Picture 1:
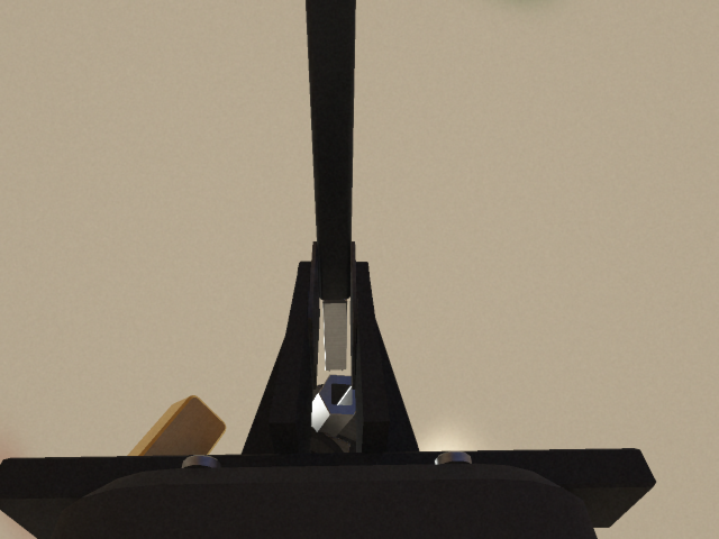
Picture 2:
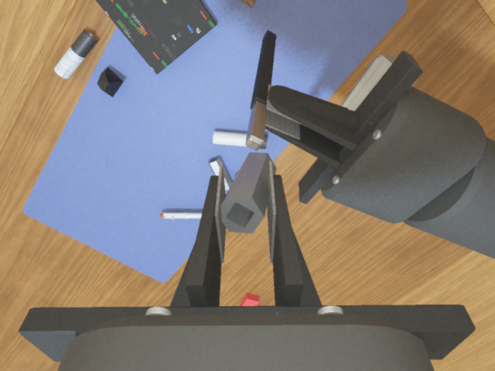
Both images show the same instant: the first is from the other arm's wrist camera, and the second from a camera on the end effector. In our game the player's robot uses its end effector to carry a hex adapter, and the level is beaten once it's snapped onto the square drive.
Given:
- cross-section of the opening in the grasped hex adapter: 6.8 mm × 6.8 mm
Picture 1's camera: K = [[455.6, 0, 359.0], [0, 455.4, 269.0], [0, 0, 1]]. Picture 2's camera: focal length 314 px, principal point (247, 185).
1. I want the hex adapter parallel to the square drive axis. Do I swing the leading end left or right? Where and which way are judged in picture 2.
left

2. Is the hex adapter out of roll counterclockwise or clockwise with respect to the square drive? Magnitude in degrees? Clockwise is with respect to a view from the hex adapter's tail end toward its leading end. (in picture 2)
0°

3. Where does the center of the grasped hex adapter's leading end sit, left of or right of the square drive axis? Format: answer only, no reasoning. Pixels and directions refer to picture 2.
right

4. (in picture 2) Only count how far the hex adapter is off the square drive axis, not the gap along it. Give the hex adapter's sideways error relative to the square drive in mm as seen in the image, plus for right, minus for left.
+3.2 mm

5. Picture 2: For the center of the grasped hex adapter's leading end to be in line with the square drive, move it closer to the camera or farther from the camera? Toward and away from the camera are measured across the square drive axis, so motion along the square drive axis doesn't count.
closer

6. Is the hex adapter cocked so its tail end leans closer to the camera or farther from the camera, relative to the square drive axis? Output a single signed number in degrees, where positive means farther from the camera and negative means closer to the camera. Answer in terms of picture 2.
-18

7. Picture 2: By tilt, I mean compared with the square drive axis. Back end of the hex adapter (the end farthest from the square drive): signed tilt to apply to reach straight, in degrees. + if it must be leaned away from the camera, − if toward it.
18°
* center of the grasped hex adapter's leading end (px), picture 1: (341, 394)
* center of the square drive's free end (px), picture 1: (335, 364)
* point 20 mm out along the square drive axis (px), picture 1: (336, 399)
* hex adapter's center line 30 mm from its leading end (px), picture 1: (320, 423)
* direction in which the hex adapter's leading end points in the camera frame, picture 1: [0.28, -0.56, -0.78]
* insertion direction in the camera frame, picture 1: [0.03, -0.74, -0.67]
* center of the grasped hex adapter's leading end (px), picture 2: (258, 167)
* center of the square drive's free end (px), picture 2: (254, 145)
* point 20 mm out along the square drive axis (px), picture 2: (249, 176)
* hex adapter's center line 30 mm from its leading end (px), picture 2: (245, 201)
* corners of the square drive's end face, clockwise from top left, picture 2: (251, 138), (262, 143), (256, 151), (246, 146)
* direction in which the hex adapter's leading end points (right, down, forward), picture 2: [0.18, -0.43, 0.88]
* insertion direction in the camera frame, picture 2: [0.10, -0.70, 0.71]
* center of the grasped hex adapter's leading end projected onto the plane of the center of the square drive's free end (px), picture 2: (260, 151)
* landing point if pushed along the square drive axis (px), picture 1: (341, 375)
